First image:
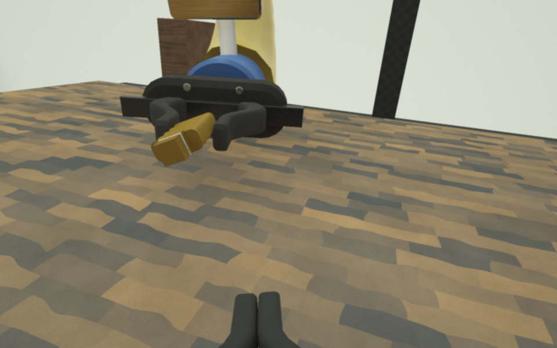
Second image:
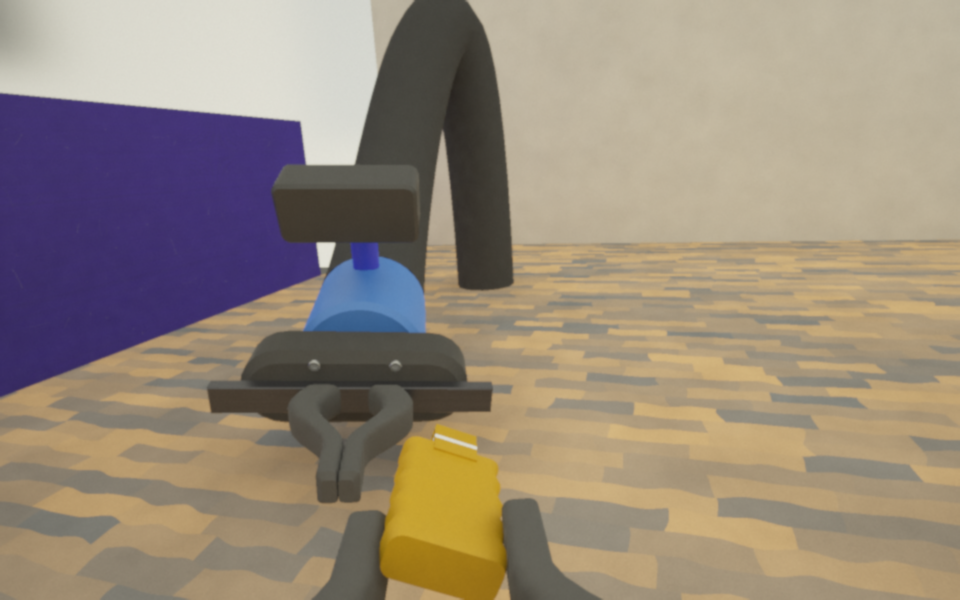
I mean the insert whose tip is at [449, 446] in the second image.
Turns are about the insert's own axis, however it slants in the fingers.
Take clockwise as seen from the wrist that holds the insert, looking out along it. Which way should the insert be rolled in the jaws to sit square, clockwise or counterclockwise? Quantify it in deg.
23° counterclockwise
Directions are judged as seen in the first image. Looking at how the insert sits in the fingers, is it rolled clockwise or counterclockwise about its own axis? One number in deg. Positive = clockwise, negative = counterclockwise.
-23
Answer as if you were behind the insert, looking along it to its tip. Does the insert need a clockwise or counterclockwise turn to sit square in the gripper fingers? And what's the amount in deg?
23° counterclockwise
